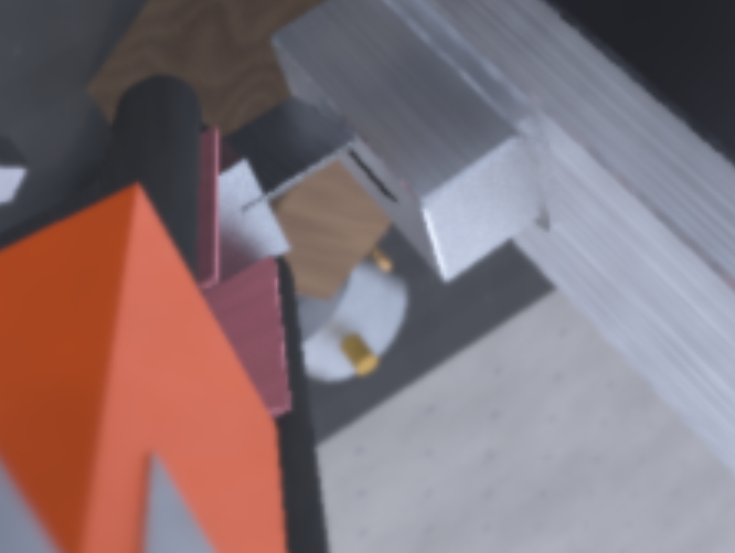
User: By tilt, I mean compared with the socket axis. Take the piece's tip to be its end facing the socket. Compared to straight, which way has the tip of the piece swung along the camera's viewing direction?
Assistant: Away from the camera
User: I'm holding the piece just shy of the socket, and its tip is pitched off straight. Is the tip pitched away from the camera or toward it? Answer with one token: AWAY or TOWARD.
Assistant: AWAY
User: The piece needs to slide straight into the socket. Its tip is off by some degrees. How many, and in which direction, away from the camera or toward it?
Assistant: 2 degrees, away from the camera.
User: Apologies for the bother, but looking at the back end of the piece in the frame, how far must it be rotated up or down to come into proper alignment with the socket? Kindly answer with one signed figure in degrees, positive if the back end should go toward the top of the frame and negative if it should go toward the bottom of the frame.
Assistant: -2°
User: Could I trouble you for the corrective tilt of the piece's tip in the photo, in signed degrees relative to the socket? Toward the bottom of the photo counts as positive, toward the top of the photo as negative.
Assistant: -2°
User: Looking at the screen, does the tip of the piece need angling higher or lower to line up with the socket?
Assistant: Higher
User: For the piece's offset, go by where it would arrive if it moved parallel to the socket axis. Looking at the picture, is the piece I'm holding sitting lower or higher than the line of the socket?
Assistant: higher
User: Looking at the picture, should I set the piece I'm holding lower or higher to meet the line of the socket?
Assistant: lower
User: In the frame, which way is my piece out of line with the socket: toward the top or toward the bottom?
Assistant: top
